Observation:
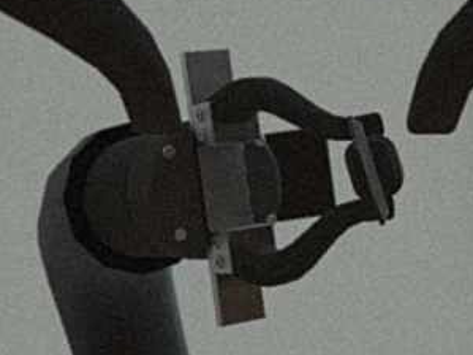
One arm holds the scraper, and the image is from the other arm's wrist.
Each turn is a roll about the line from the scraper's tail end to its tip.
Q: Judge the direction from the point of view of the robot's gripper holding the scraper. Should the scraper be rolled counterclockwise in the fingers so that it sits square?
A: yes
